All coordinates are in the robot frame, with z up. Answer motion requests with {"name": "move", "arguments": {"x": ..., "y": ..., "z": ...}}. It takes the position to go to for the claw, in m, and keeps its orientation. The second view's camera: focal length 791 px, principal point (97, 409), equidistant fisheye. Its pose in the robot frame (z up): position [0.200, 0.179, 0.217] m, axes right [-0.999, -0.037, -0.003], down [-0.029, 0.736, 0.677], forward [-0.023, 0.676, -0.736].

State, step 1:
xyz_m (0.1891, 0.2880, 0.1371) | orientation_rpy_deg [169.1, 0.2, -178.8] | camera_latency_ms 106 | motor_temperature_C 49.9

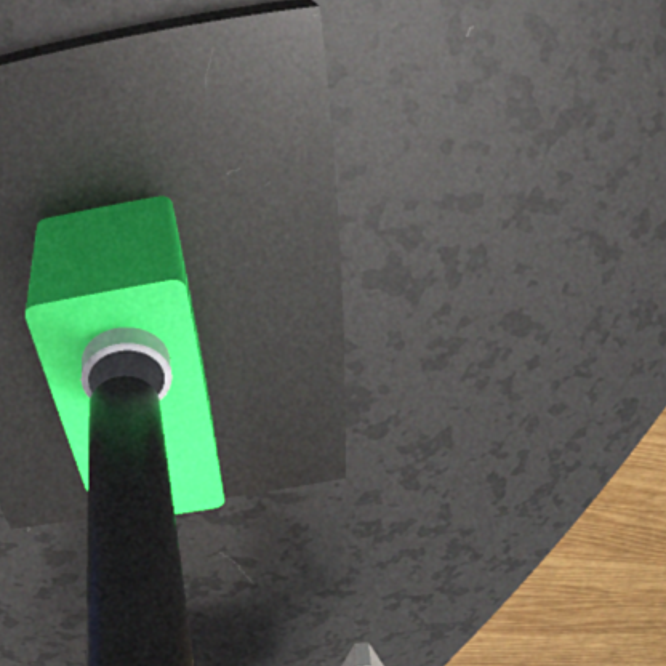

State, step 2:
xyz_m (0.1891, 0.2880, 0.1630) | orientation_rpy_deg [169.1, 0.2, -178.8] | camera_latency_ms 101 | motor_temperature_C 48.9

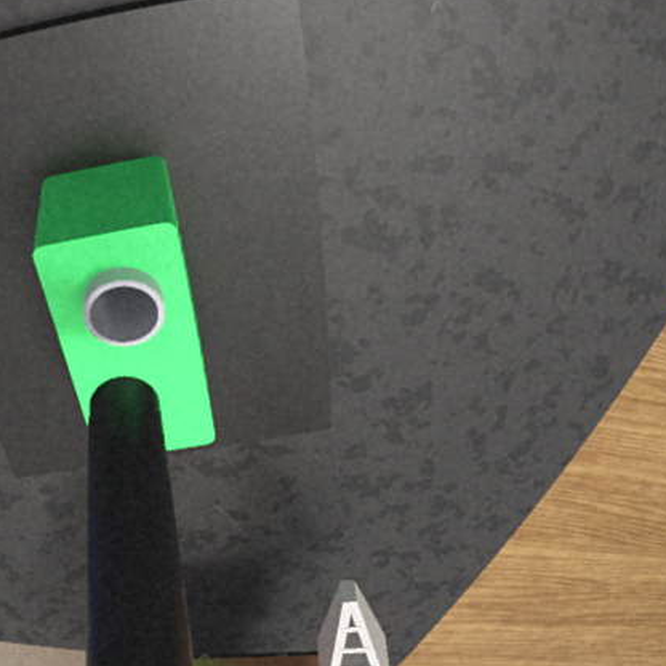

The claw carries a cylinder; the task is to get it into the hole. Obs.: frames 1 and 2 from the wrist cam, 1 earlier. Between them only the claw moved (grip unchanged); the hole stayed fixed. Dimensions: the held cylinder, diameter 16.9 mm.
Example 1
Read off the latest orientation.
[169.1, 0.2, -178.8]
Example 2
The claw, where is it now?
(0.1891, 0.2880, 0.1630)
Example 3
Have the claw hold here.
{"name": "move", "arguments": {"x": 0.1891, "y": 0.2880, "z": 0.1630}}
